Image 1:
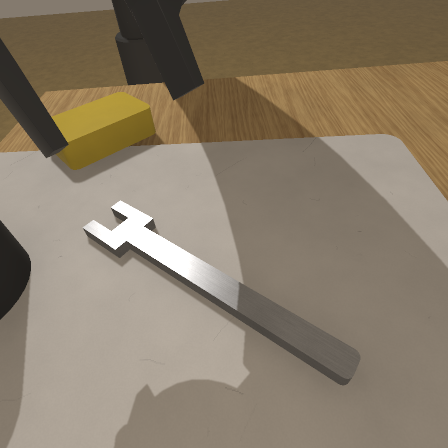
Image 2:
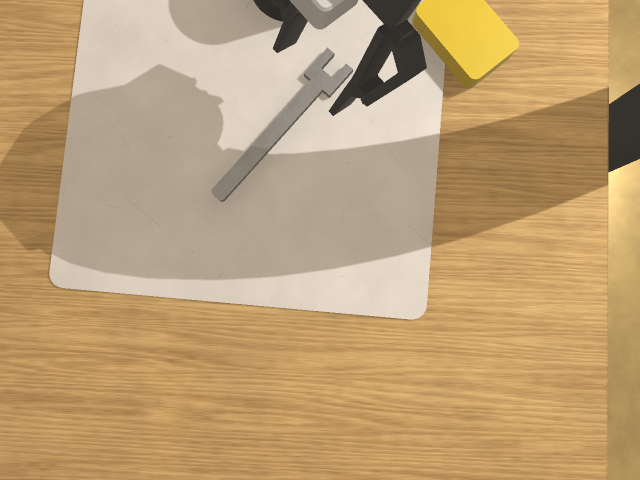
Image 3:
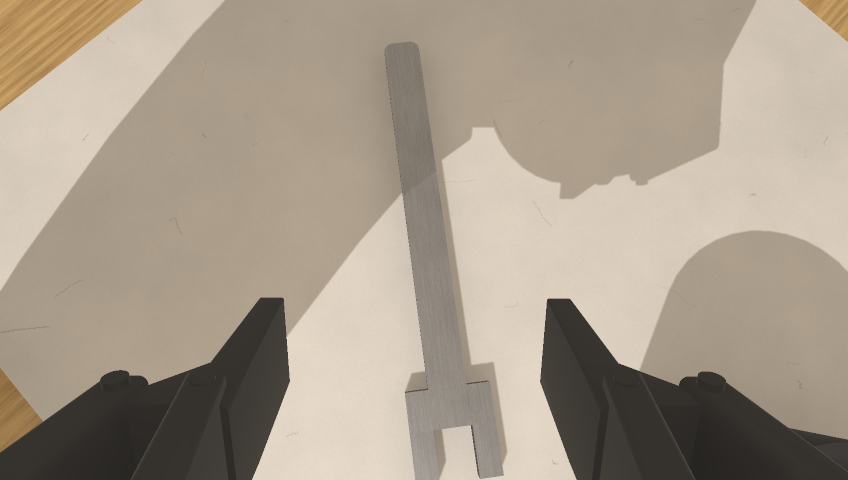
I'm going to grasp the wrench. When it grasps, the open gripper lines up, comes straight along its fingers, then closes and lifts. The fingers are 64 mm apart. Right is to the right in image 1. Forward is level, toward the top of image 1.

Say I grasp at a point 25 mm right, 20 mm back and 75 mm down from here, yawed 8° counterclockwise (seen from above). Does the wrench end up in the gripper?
Yes.
